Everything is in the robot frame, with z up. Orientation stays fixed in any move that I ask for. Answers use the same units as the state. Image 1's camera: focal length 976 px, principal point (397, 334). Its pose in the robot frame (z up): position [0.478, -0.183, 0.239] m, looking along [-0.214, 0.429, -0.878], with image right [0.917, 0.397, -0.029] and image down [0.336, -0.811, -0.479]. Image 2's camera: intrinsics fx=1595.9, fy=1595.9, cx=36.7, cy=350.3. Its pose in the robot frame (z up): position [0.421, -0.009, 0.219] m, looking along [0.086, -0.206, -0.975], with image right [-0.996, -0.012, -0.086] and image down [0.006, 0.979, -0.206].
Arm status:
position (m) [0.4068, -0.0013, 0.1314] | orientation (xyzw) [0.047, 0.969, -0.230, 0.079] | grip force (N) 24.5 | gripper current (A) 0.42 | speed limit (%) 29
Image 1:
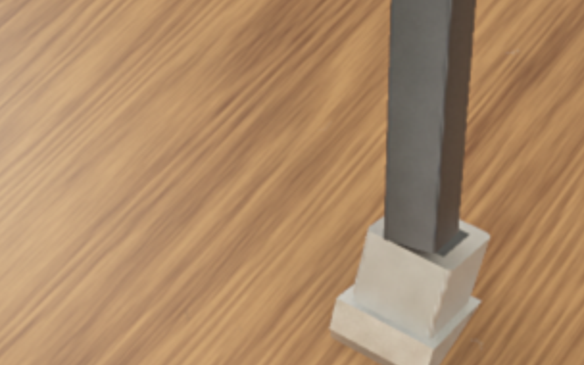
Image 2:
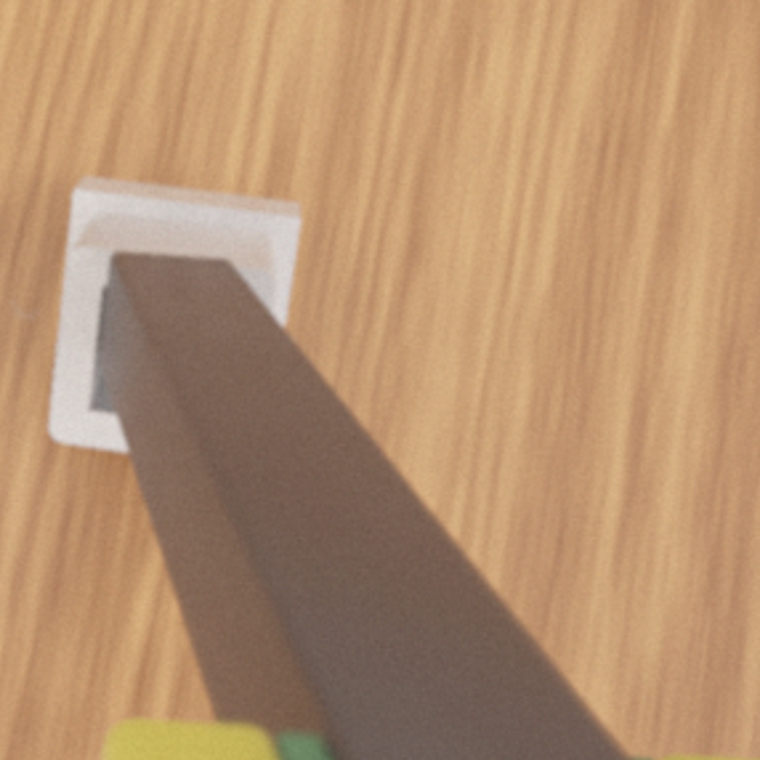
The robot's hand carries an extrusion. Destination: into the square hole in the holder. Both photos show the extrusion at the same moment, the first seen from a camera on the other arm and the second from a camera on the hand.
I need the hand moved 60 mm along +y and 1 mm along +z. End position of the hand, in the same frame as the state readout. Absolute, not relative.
[0.4068, 0.0587, 0.1324]

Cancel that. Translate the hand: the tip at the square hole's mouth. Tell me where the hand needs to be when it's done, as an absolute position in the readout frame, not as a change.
[0.4075, 0.0030, 0.1270]

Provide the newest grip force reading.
24.5 N
